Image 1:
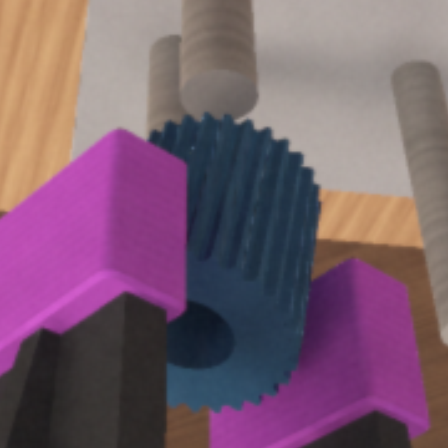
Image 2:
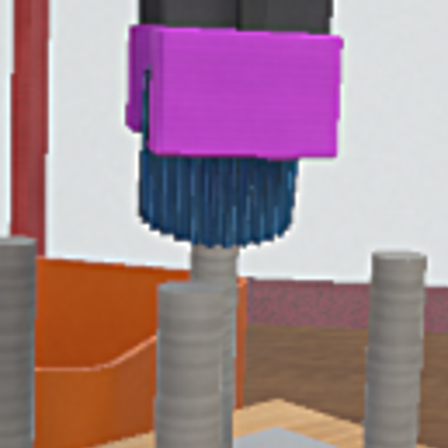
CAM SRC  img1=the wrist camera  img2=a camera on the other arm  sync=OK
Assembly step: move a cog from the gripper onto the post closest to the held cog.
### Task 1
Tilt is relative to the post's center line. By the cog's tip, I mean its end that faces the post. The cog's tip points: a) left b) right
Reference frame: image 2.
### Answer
a

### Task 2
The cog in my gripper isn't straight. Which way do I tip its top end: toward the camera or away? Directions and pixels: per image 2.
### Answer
Away from the camera.

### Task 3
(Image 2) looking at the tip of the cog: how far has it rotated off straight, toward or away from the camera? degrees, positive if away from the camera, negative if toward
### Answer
+15°

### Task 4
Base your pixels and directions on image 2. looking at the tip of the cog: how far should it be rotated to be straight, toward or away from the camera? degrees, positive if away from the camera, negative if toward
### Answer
-15°

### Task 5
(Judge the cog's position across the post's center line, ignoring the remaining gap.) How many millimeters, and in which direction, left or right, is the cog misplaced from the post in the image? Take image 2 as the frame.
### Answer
3.3 mm, right

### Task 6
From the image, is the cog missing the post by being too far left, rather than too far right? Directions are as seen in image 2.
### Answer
No

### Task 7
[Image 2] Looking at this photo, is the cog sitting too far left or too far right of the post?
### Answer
It's sitting too far right.

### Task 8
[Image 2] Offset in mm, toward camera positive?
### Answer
-4.7 mm

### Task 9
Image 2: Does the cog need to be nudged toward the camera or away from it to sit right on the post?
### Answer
Toward it
